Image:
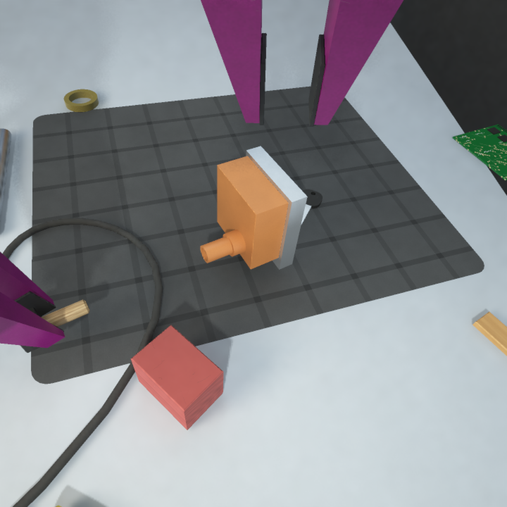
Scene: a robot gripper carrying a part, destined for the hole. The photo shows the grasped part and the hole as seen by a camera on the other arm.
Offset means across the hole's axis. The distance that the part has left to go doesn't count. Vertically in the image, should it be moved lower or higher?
Higher

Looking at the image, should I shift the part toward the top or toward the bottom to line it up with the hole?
Shift it toward the top of the image.

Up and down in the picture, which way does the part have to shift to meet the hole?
Up
